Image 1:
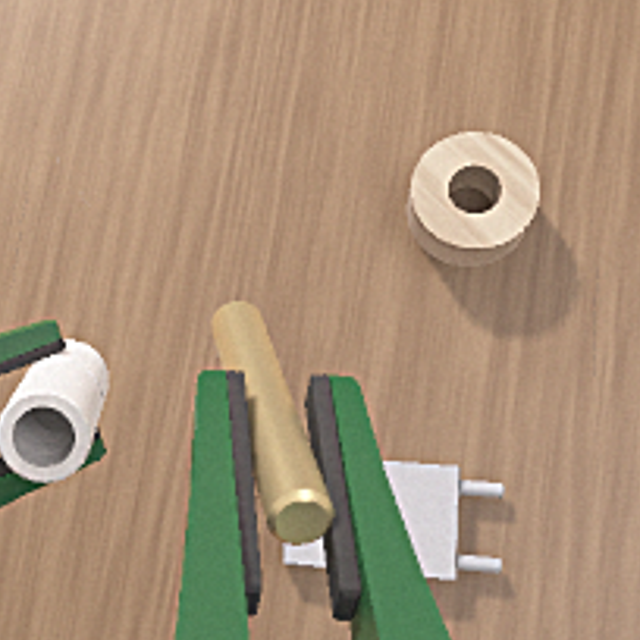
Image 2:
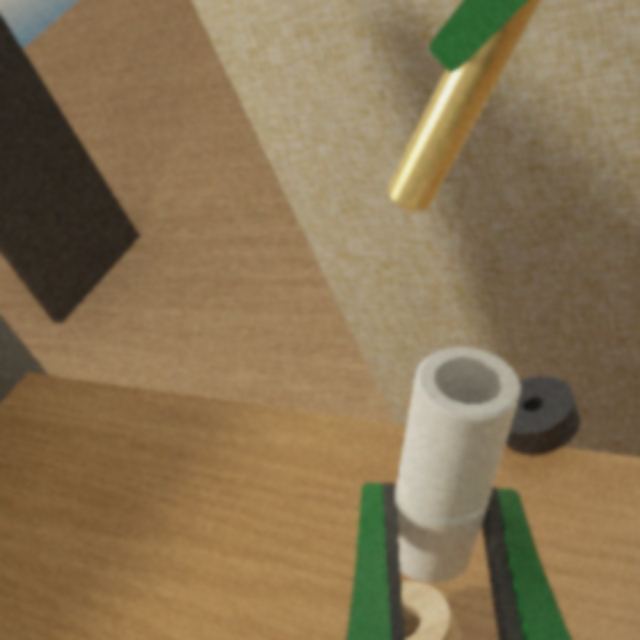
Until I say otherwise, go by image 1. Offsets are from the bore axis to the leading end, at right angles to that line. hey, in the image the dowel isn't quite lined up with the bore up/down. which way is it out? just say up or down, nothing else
up
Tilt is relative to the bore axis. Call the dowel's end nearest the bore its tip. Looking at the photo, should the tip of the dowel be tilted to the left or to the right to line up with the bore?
To the right.
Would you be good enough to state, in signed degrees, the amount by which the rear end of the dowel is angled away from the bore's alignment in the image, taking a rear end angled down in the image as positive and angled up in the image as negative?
+17°
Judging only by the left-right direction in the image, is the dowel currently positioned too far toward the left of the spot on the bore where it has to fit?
No
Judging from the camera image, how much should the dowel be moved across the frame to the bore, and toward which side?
24.4 mm toward the left
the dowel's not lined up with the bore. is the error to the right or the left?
to the right
